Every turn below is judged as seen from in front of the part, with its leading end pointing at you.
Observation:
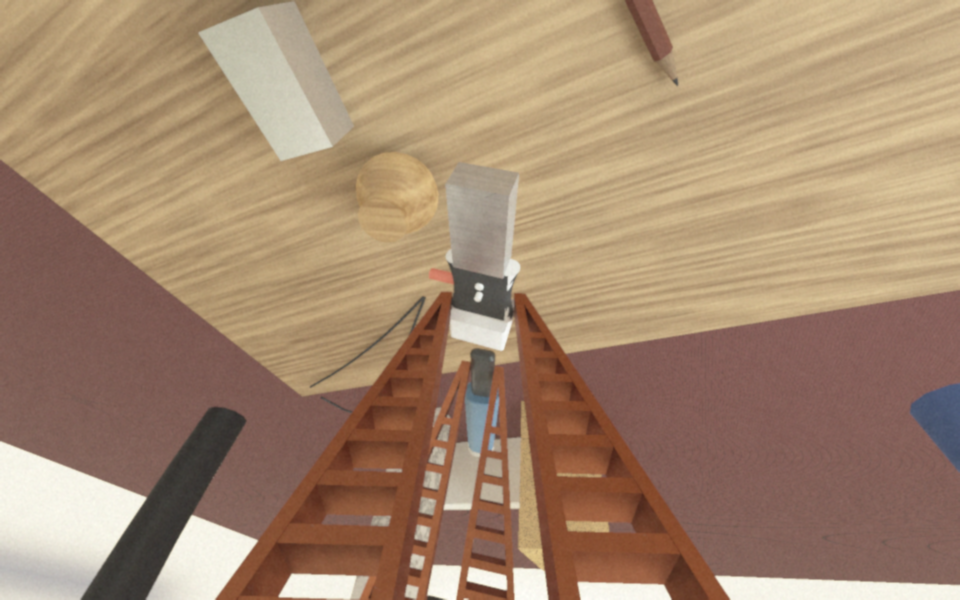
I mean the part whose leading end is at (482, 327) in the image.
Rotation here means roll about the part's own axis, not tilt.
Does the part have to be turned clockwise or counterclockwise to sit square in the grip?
Clockwise
